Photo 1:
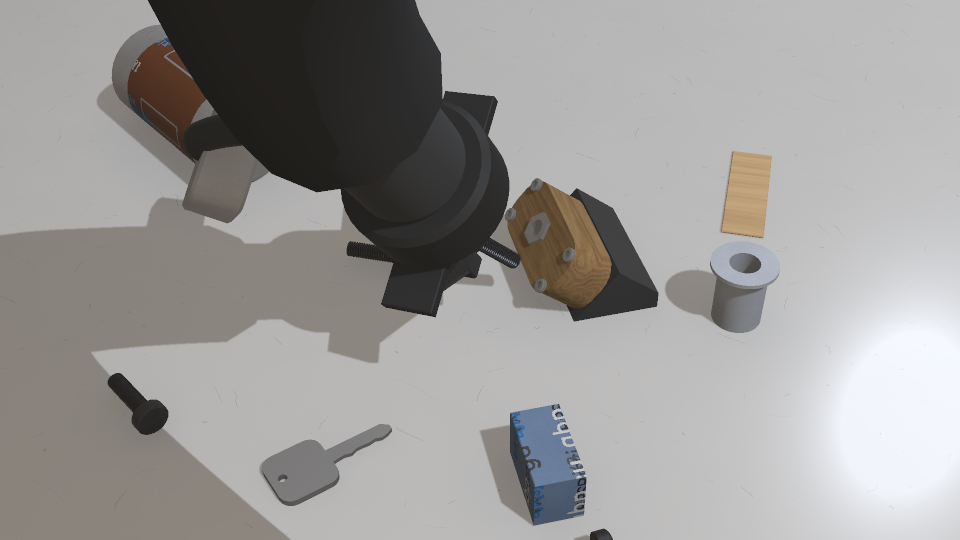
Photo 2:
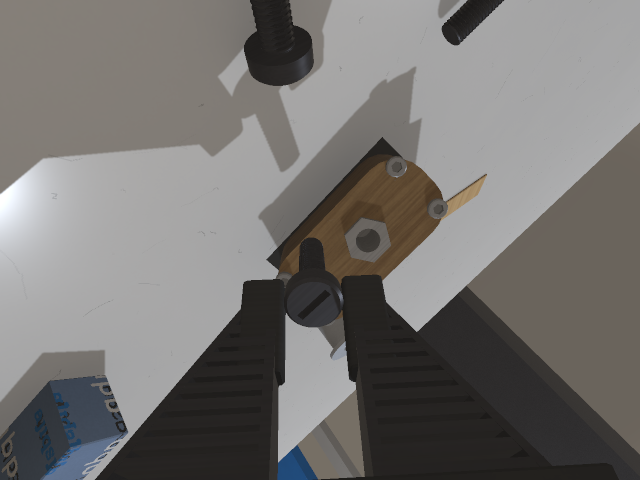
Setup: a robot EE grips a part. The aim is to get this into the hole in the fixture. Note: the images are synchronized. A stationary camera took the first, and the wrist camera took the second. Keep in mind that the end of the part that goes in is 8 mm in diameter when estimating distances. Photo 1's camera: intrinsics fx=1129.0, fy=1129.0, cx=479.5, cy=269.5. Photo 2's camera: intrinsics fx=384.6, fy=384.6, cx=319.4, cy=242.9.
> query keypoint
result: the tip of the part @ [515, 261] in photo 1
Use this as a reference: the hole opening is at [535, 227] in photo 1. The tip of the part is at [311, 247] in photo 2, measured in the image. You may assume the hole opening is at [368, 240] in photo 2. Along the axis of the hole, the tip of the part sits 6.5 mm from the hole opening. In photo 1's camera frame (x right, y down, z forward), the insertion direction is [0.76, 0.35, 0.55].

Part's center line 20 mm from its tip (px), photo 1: [487, 245]
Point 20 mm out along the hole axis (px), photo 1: [505, 212]
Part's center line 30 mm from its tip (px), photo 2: [313, 296]
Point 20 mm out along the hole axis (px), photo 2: [378, 259]
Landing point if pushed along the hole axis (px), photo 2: [311, 242]
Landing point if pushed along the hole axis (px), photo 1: [525, 266]
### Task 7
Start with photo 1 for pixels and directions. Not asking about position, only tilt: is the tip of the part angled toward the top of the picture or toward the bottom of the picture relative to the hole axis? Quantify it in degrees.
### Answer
Down, 3°
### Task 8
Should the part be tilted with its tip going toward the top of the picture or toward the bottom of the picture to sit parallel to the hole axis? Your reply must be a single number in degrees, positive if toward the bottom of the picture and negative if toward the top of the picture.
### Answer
-3
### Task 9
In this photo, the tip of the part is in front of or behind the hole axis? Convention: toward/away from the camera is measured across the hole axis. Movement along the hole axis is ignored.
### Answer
In front
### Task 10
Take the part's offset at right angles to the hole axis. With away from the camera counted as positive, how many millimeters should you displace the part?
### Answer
6.3 mm
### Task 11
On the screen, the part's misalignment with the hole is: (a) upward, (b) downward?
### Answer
(b) downward
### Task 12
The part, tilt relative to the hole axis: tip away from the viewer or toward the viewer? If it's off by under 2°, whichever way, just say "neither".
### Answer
Away
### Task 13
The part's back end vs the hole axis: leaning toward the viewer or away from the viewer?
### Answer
Toward
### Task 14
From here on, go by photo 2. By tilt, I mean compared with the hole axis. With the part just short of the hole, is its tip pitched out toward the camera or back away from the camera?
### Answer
Out toward the camera
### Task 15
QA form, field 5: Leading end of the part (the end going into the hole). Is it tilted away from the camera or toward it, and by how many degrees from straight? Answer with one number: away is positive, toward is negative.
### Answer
-8°
